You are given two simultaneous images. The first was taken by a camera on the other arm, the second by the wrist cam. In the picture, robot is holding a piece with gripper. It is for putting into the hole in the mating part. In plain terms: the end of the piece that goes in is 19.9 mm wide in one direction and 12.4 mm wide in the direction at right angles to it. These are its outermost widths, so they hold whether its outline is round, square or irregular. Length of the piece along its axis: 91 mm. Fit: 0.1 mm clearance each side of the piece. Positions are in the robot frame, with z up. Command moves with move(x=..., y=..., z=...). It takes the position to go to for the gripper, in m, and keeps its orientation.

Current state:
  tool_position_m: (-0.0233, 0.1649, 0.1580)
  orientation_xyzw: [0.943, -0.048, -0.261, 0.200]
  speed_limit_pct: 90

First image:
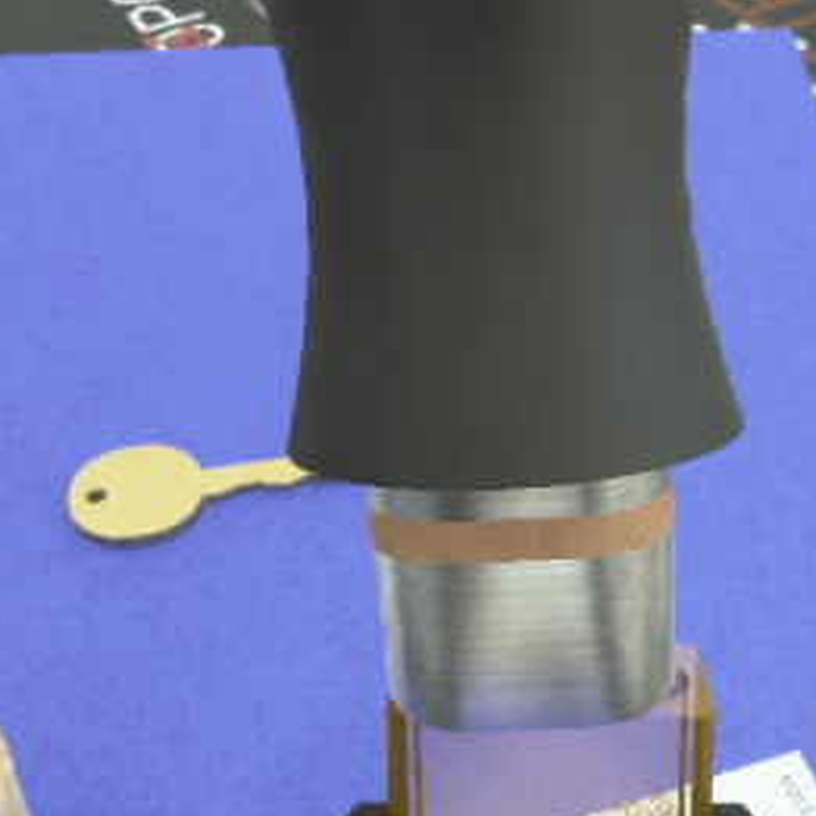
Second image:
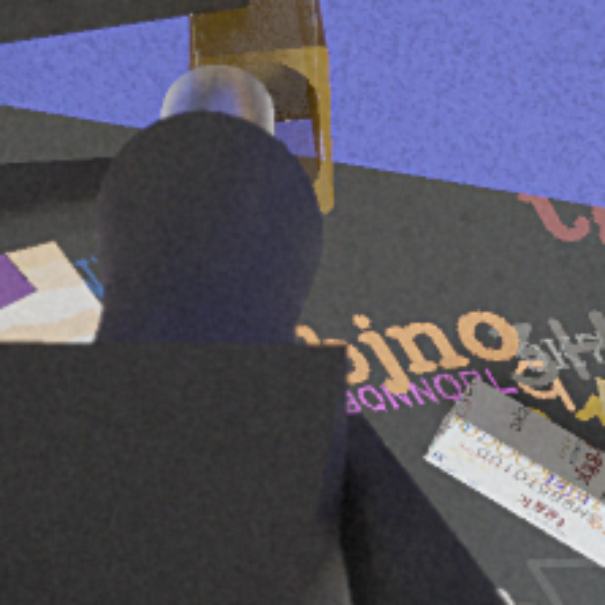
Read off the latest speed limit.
90%
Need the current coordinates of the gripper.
(-0.0233, 0.1649, 0.1580)
